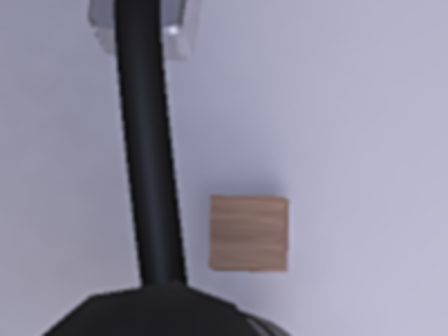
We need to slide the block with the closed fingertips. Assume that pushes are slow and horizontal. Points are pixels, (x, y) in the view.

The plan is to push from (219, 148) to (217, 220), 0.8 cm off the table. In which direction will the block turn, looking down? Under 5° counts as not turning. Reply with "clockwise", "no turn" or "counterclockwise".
counterclockwise
